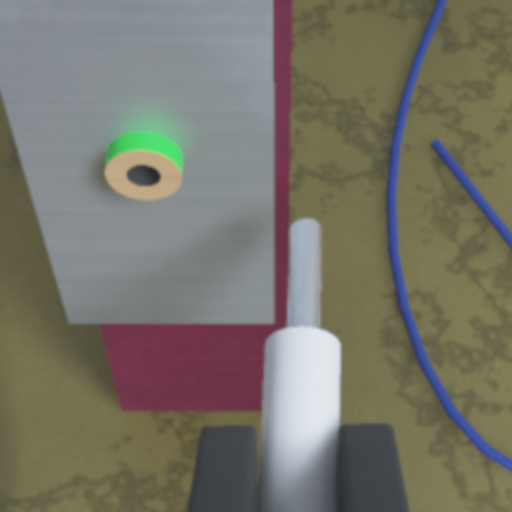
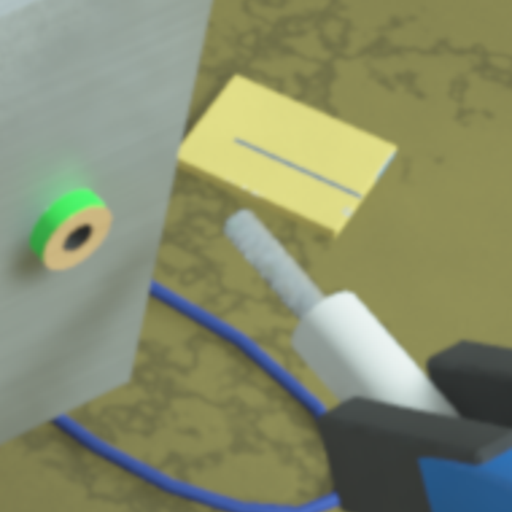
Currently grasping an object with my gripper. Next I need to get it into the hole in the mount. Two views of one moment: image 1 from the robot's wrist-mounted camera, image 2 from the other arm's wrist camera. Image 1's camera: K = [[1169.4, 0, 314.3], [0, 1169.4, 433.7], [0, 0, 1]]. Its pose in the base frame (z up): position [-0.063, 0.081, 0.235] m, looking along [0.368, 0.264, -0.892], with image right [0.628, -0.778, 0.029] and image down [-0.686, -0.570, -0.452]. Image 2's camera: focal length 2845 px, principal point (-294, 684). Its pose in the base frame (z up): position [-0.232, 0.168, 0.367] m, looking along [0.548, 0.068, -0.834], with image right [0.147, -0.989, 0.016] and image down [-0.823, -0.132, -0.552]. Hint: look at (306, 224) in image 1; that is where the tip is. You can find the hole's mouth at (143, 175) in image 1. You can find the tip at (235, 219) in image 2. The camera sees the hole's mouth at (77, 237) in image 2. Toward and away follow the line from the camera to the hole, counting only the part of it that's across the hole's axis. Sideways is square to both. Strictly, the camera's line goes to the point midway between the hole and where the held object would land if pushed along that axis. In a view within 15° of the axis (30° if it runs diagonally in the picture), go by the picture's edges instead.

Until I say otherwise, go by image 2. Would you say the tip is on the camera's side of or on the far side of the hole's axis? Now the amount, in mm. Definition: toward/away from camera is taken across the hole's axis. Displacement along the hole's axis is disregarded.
Far side, 14.8 mm

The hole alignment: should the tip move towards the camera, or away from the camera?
Towards
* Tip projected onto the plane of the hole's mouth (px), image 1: (306, 196)
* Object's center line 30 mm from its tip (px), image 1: (299, 435)

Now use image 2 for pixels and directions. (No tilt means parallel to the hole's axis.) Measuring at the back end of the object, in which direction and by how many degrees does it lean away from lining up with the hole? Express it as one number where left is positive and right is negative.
+2°

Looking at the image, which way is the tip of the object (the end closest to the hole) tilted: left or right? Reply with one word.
right
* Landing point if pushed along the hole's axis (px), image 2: (212, 195)

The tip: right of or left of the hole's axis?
Right

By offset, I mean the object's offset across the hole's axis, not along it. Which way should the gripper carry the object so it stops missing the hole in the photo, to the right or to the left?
It should carry it to the left.
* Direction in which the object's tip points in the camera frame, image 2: [-0.49, -0.74, 0.47]

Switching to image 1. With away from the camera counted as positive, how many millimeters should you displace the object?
-2.9 mm

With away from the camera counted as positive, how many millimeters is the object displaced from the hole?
2.9 mm

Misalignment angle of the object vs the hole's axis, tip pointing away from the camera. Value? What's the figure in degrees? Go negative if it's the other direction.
-1
